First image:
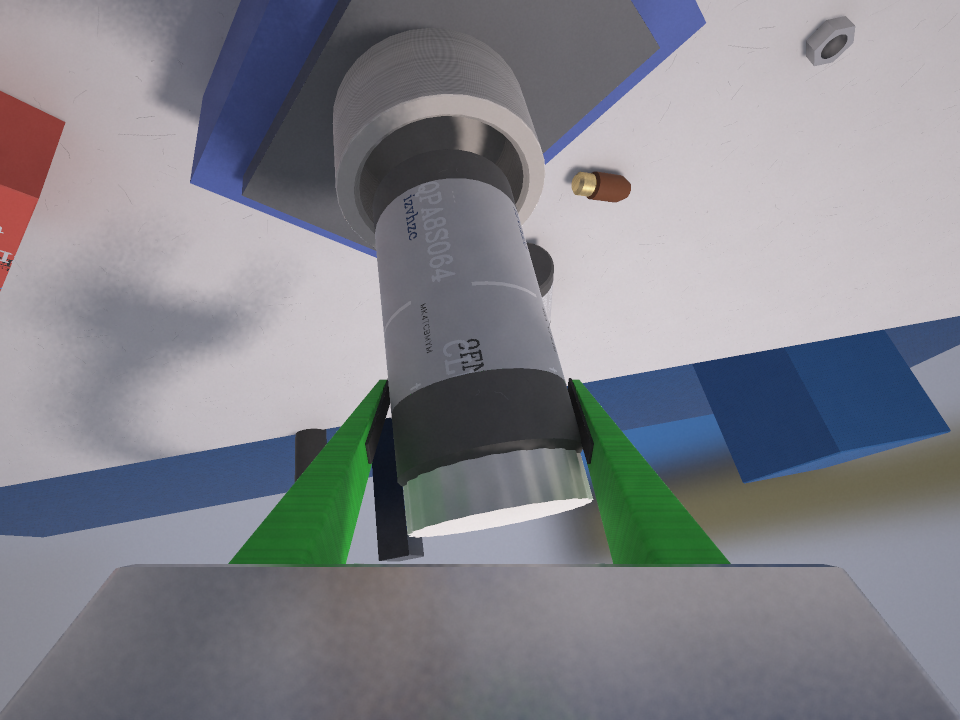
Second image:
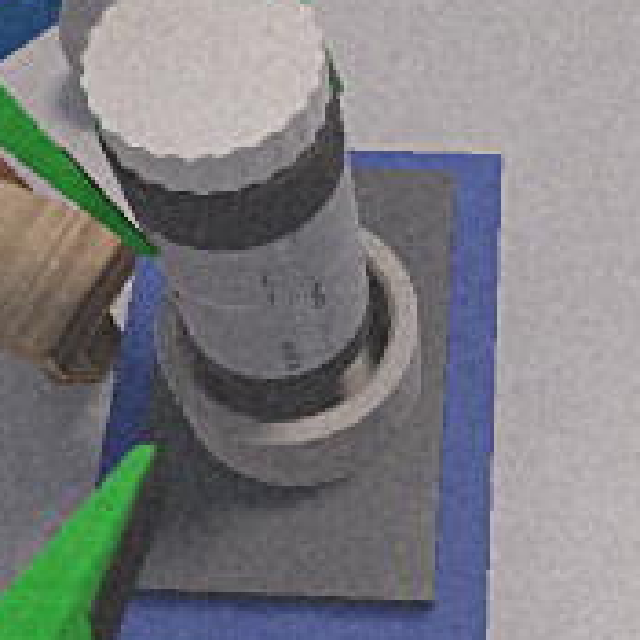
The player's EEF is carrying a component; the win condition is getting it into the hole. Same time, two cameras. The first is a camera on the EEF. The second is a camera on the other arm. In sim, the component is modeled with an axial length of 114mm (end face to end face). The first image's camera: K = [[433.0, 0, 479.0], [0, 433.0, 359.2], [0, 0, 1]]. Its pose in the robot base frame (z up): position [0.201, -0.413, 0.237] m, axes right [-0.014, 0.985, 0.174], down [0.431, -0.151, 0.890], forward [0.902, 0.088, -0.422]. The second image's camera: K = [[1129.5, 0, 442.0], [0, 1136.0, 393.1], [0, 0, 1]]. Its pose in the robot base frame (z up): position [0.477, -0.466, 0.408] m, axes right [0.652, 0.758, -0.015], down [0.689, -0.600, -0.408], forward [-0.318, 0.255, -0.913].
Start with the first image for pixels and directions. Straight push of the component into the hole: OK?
Yes. It's lined up and straight, so slide it straight in.
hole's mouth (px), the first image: x=444, y=196
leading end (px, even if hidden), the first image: x=443, y=205
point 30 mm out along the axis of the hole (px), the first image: x=456, y=258
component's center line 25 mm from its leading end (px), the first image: x=452, y=258
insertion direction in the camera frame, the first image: [-0.17, -0.89, 0.42]
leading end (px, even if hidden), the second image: x=283, y=319
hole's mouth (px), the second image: x=286, y=320
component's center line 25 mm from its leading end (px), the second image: x=270, y=276
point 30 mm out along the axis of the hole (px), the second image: x=270, y=269
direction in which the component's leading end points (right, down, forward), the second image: [0.02, 0.41, 0.91]
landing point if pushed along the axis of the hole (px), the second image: x=285, y=325
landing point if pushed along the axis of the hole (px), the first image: x=441, y=198
